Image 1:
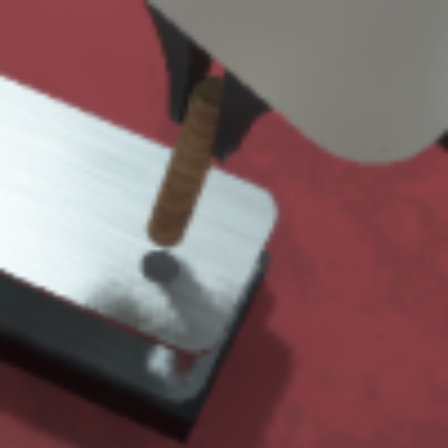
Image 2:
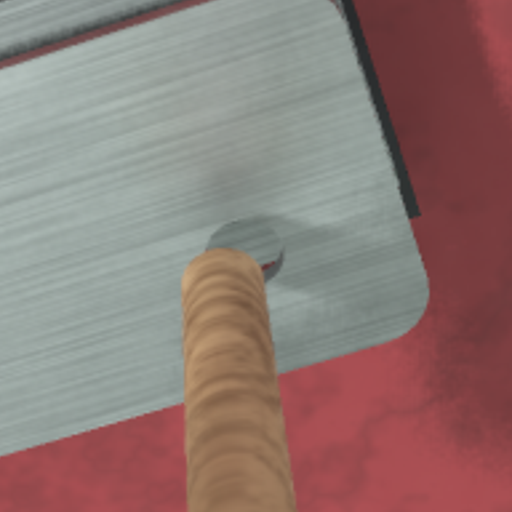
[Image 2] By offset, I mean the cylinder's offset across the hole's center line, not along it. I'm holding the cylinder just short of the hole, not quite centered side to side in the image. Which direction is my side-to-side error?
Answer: Leftward.

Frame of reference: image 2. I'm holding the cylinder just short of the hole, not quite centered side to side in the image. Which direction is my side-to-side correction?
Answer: Rightward.

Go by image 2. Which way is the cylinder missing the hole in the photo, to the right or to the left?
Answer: It's missing it to the left.

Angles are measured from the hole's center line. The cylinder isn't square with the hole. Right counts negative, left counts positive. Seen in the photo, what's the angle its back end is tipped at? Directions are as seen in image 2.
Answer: -2°

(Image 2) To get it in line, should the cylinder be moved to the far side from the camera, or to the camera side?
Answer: To the far side from the camera, 2.4 mm.

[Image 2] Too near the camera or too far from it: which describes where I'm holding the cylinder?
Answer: Too near the camera.

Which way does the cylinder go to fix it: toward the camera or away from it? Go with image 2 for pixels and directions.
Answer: Away from the camera, 2.4 mm.
